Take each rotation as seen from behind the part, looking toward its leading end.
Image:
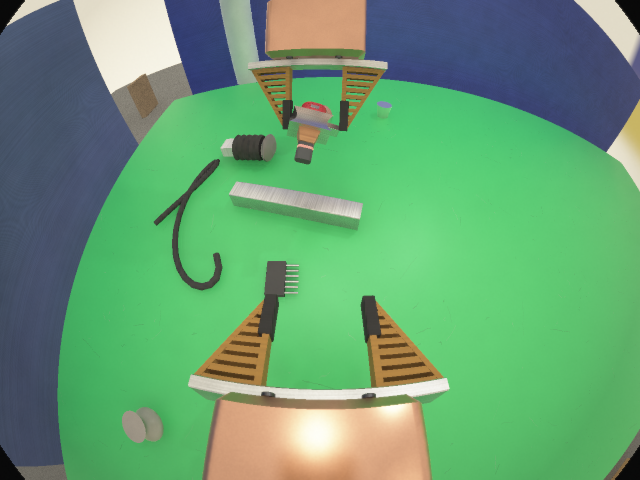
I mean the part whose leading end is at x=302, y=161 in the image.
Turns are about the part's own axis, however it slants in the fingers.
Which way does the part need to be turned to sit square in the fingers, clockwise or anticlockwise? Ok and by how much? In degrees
Clockwise, 17 degrees
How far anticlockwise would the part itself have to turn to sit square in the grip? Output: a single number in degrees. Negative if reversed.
-17
